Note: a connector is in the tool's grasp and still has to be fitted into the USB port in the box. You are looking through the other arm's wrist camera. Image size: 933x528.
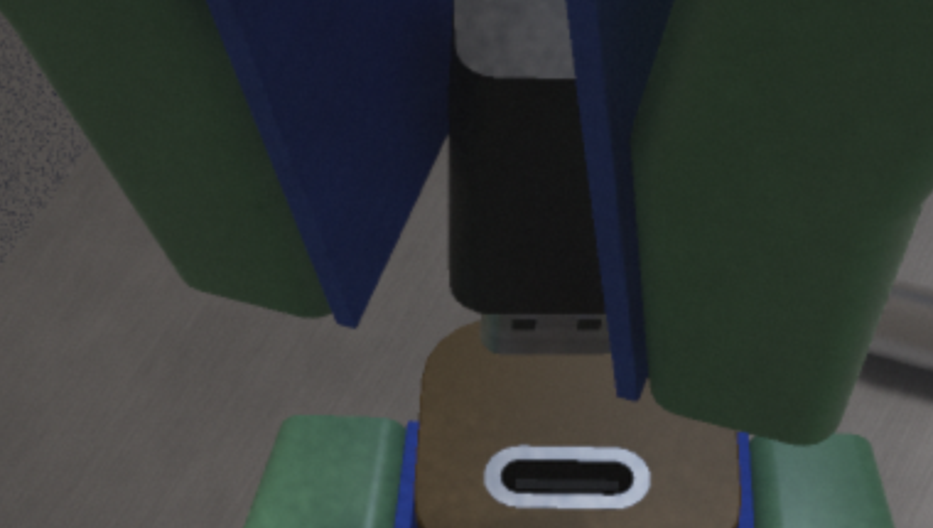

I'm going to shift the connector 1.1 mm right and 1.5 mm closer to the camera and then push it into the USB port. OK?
No. Swing the connector's rear end 3 degrees left and 7 degrees farther from the camera, pivoting on its tip. Turn it 4 degrees clockwise, as seen from its rear end. Then make that move, and guide it straight in.
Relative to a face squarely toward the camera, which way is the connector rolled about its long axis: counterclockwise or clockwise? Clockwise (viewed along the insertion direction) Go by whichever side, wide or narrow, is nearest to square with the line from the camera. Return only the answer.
Counterclockwise
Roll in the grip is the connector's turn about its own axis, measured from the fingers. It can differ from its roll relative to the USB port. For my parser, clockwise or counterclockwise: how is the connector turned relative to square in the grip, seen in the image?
counterclockwise
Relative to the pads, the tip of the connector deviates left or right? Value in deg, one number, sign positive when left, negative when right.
+9
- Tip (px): [551, 338]
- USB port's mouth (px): [567, 477]
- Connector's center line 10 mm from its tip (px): [563, 233]
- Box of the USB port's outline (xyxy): [501, 459, 633, 496]
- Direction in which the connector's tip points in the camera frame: [-0.11, 0.42, 0.90]
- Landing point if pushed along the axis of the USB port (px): [550, 458]
